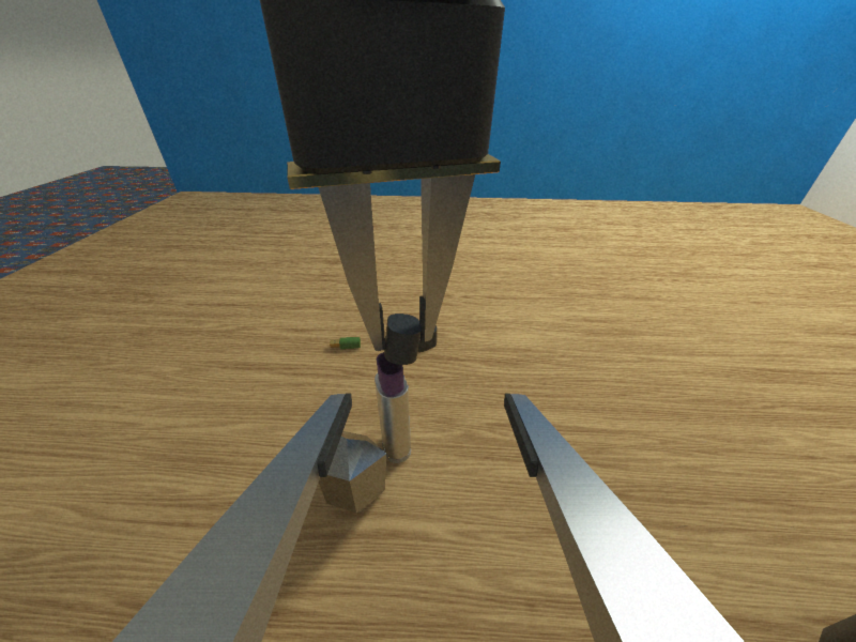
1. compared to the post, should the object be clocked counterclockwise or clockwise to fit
counterclockwise
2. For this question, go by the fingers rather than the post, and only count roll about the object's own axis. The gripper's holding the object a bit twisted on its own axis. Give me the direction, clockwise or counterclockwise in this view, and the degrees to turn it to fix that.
Counterclockwise, 10°
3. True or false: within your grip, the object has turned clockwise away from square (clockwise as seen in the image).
True
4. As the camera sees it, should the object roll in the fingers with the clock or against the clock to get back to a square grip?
against the clock
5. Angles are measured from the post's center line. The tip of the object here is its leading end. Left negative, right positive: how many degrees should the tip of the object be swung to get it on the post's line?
10°
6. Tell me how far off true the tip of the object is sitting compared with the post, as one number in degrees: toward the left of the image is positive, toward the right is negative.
10°
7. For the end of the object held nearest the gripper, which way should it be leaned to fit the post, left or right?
left
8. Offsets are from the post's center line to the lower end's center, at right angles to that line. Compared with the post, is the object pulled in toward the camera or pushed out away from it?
Pushed out
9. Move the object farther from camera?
No
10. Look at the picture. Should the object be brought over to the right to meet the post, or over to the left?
left
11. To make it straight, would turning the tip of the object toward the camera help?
No
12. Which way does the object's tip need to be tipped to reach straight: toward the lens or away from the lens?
Away from the lens, by 11°.
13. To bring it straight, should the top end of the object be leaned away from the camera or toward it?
Lean it 11 degrees toward the camera.
